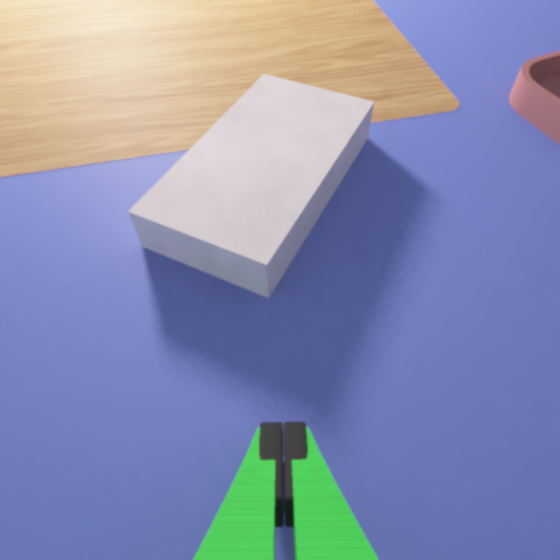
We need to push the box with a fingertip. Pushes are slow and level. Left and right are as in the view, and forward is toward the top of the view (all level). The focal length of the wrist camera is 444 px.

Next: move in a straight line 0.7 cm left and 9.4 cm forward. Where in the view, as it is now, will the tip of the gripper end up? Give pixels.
(267, 232)

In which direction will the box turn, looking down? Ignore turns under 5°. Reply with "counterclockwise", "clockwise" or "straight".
straight
